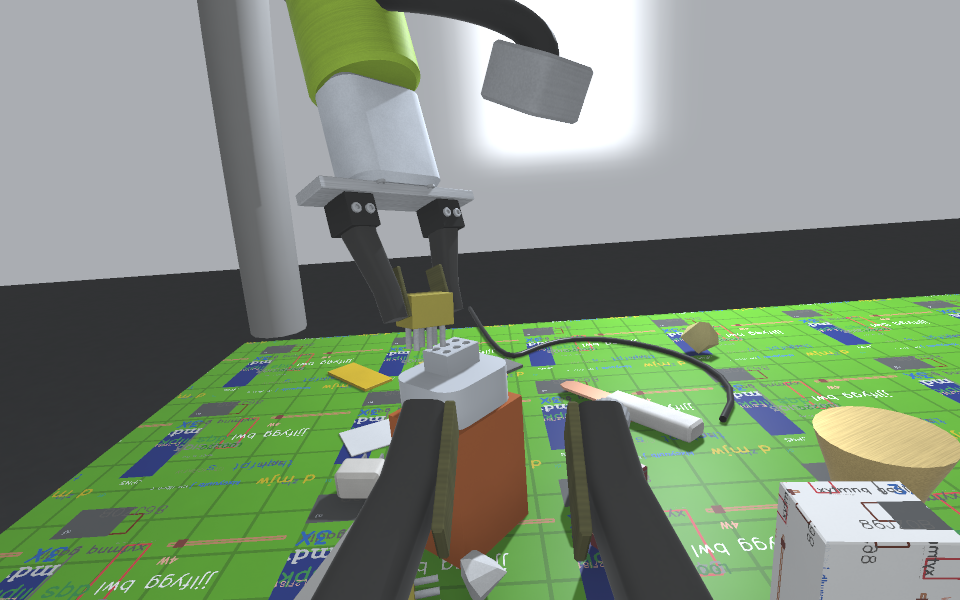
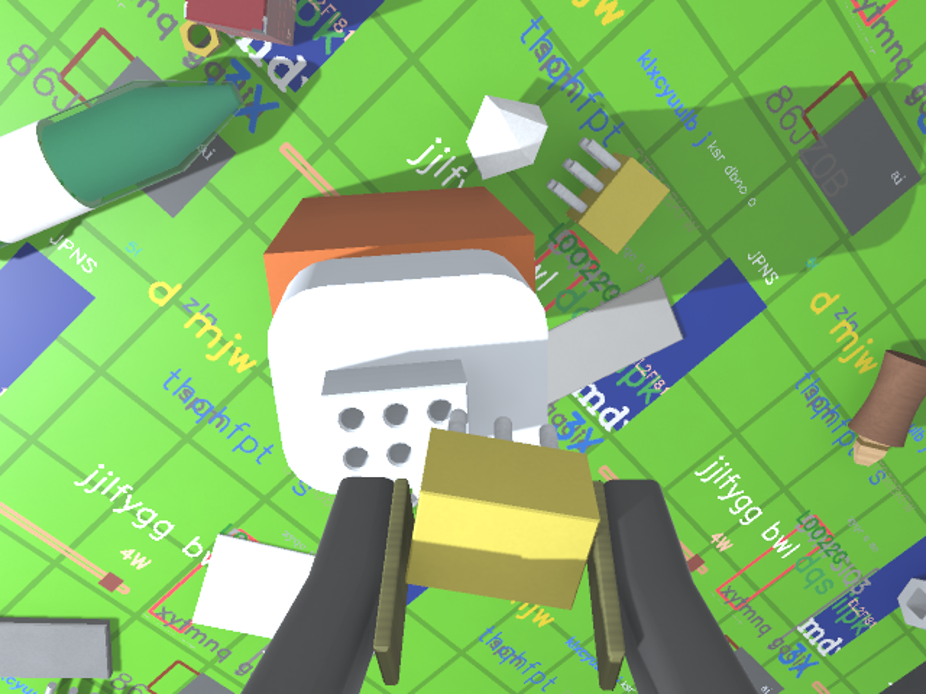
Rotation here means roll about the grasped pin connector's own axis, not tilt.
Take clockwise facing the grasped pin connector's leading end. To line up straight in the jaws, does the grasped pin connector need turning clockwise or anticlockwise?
Clockwise

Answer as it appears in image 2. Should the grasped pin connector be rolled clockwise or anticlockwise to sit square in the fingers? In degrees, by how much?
Anticlockwise, 11°

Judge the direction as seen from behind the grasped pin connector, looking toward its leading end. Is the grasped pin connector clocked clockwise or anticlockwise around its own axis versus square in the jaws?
Clockwise

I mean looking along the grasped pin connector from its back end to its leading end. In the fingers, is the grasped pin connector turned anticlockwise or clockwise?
Clockwise
